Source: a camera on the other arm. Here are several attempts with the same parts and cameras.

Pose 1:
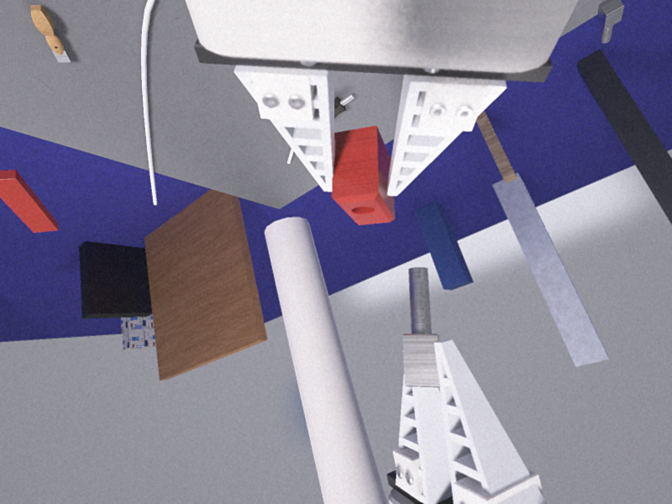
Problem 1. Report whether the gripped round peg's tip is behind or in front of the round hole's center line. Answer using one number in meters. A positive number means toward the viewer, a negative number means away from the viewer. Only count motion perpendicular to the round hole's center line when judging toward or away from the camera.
-0.0141

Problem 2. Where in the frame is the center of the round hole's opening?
(363, 210)

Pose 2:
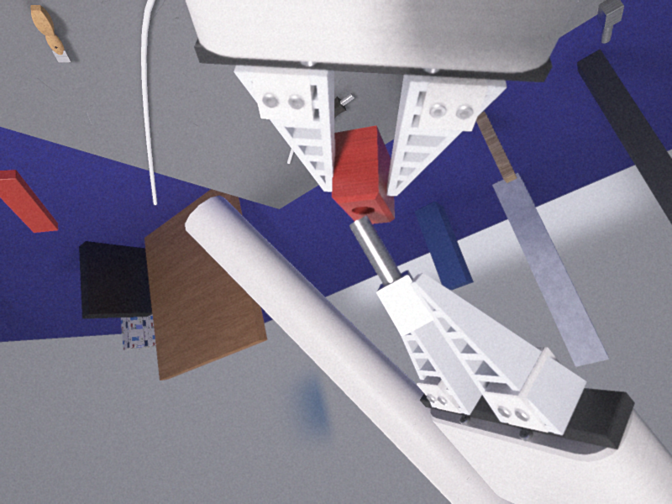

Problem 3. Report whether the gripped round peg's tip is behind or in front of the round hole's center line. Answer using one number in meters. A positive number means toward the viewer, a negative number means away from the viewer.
0.0066

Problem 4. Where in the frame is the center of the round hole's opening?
(363, 210)
